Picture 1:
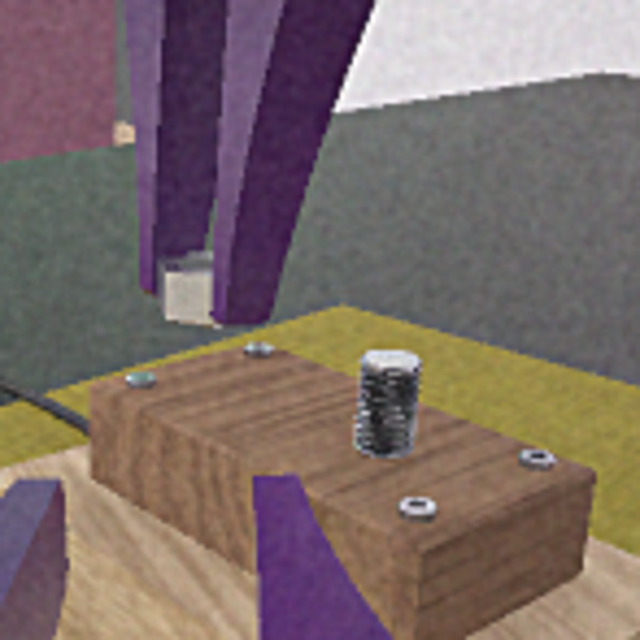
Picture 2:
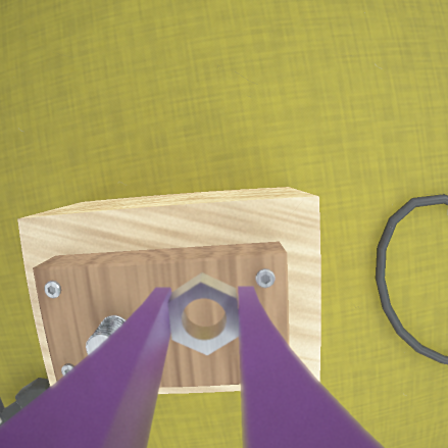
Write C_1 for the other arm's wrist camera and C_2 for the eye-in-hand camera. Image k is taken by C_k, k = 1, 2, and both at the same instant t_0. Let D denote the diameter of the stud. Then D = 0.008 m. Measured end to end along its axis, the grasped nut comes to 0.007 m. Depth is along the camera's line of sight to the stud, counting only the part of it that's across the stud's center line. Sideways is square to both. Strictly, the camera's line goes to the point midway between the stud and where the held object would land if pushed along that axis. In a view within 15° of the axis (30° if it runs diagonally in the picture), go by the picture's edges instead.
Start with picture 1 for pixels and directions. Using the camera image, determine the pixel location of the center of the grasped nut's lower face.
(209, 312)

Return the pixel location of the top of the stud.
(391, 358)

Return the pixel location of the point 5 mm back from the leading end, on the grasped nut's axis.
(210, 276)

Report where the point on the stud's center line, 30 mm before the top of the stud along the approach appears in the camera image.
(411, 120)

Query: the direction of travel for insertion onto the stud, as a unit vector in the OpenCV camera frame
[-0.04, 0.94, 0.33]

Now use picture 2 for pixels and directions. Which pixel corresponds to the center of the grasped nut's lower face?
(205, 307)

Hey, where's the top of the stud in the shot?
(101, 350)

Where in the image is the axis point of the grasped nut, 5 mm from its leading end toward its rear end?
(204, 316)

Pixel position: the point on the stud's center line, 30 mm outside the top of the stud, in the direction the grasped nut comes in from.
(50, 429)

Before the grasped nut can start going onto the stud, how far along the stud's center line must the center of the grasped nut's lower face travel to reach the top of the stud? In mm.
1.8 mm

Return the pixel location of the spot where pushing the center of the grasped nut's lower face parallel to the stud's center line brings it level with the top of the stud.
(205, 304)

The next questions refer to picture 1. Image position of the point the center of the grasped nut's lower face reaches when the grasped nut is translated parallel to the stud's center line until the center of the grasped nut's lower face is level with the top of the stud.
(209, 325)

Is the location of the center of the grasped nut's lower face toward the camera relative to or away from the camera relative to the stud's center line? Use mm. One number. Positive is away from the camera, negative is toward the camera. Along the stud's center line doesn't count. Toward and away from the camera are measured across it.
10.1

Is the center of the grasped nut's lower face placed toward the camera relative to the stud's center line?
no

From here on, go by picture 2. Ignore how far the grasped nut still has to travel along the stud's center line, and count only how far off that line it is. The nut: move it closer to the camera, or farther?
Farther

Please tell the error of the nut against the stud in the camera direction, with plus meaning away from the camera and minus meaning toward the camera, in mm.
-20.6 mm
